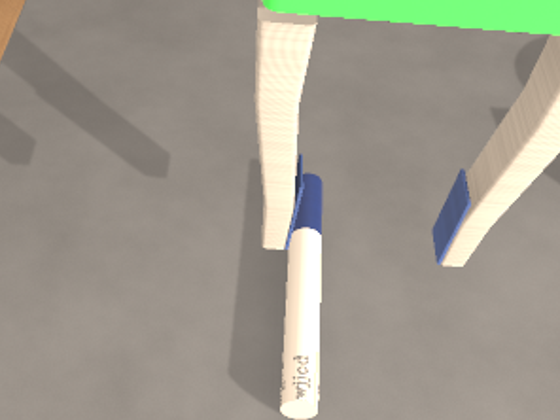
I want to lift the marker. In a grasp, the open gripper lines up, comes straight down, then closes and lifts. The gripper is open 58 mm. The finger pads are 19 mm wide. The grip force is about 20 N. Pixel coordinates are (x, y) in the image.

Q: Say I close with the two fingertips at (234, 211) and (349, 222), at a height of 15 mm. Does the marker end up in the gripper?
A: No.
